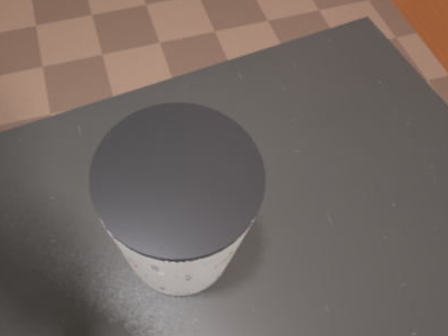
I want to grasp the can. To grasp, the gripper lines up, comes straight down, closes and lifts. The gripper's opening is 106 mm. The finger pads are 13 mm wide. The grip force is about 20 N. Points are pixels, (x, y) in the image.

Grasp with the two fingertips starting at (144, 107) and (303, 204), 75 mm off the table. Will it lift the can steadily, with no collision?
No.
